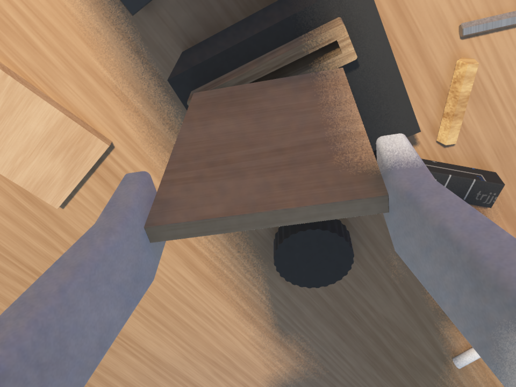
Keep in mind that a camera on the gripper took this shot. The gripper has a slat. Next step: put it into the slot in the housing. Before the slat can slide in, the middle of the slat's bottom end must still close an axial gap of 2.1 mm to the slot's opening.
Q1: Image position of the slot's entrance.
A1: (268,81)
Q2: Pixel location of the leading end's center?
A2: (267,86)
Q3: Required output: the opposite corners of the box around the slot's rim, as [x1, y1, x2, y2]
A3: [201, 40, 342, 117]
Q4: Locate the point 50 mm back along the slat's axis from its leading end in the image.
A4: (266,140)
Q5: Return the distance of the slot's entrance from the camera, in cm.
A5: 20.7 cm
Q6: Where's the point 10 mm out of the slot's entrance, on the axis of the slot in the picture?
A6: (268,89)
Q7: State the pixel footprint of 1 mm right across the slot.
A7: 2.3
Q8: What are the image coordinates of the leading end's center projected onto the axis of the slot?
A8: (268,82)
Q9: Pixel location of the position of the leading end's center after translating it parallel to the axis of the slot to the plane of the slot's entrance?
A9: (267,84)
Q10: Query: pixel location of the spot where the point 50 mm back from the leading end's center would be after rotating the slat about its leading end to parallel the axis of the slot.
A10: (265,141)
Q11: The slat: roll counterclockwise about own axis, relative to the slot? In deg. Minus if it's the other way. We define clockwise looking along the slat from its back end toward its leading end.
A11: -17
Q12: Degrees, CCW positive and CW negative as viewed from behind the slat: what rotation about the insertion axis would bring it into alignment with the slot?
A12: 17°
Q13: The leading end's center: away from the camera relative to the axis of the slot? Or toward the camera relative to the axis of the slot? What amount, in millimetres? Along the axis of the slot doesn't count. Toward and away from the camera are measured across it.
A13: away, 1.7 mm
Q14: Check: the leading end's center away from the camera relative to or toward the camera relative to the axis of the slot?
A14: away
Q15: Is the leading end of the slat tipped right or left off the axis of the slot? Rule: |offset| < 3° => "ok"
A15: ok
